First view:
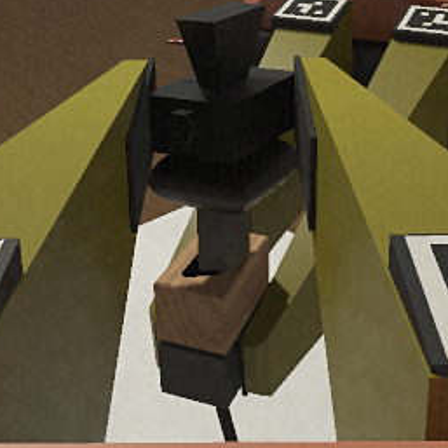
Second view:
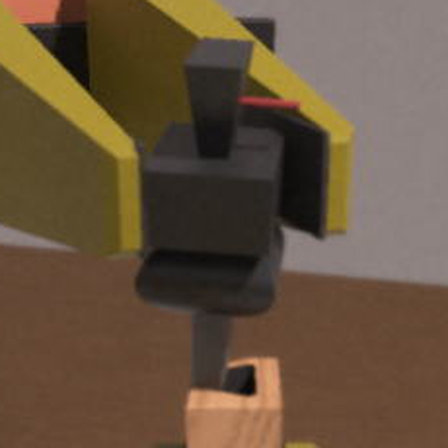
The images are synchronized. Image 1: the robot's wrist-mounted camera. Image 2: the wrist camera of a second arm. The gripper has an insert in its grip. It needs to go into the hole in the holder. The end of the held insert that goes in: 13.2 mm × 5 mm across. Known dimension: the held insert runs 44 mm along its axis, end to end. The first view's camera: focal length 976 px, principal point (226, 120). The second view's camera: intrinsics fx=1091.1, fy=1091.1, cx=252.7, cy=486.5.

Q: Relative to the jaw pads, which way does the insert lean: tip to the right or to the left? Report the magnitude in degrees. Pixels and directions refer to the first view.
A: 0 degrees

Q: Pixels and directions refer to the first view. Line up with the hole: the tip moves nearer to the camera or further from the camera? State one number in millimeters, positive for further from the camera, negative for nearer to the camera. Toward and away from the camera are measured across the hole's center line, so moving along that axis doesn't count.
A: 2.4

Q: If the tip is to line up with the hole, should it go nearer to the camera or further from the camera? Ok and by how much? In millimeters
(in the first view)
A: Further, 2.4 mm

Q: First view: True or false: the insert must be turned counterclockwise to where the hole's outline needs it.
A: True

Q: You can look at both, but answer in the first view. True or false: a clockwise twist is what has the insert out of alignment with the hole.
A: True

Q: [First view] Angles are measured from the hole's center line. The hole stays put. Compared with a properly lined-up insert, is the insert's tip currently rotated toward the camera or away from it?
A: The tip is rotated 8° toward the camera.

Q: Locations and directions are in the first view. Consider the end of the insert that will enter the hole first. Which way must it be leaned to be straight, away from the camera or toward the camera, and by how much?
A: Away from the camera, 8°

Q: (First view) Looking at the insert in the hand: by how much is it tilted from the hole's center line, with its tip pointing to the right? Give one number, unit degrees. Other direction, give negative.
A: -1

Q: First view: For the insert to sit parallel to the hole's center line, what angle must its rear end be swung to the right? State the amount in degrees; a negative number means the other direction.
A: -1

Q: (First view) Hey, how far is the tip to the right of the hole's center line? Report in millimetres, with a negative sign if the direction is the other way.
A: 2.7

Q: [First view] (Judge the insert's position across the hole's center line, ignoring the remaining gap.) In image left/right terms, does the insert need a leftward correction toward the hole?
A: Yes
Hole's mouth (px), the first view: (213, 257)
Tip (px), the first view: (228, 259)
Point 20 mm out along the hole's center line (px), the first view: (208, 158)
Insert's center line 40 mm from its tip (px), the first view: (223, 36)
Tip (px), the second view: (210, 370)
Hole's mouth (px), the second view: (234, 379)
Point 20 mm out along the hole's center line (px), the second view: (233, 242)
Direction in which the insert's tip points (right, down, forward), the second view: [-0.05, 0.85, 0.53]
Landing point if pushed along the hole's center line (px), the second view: (210, 377)
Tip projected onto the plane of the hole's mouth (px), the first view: (228, 264)

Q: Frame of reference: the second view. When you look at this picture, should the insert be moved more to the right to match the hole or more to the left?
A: right

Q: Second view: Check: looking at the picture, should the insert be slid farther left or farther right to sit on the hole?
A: Farther right
